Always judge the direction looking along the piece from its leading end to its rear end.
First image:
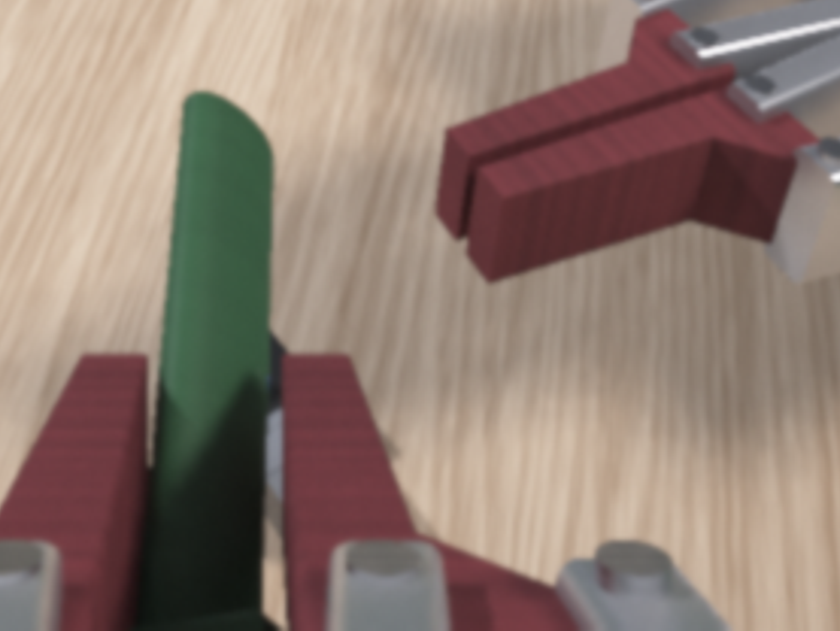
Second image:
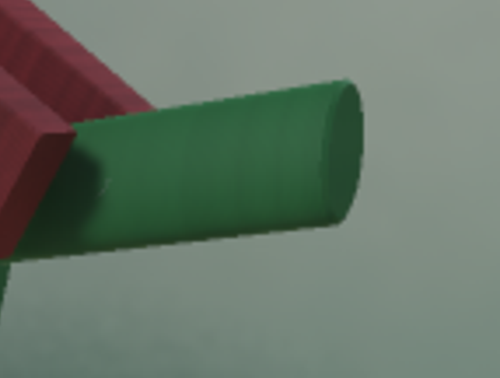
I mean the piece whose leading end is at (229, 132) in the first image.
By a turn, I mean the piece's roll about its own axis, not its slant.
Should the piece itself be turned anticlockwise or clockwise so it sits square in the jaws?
anticlockwise
